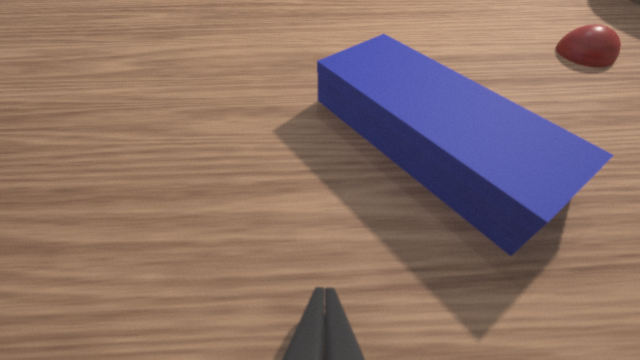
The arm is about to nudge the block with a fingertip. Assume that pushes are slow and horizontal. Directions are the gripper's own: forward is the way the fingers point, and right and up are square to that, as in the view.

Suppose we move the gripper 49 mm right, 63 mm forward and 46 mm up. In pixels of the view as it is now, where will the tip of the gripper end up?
[425, 142]

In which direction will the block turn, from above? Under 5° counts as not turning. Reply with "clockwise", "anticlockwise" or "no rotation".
no rotation
